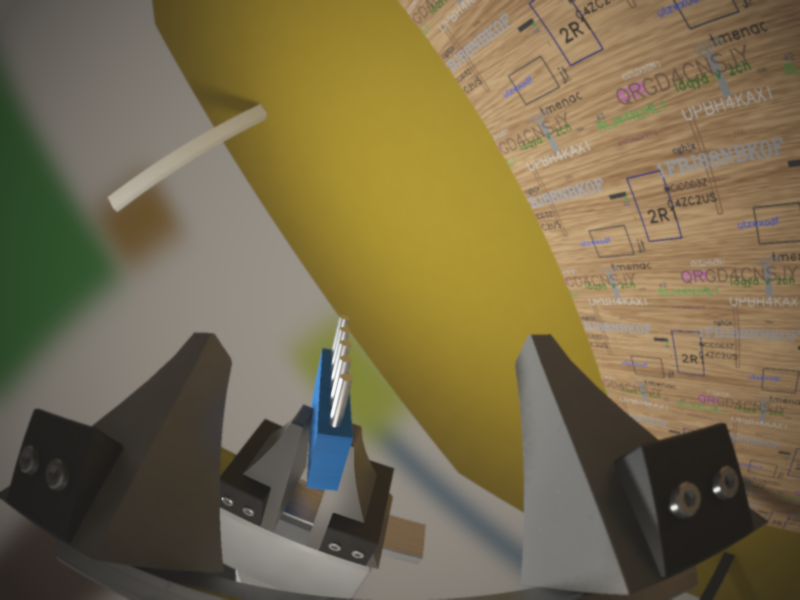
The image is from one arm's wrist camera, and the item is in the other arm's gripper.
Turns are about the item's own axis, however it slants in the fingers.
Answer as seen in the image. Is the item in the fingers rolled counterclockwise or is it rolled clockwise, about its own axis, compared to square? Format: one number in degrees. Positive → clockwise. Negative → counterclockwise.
-17.3
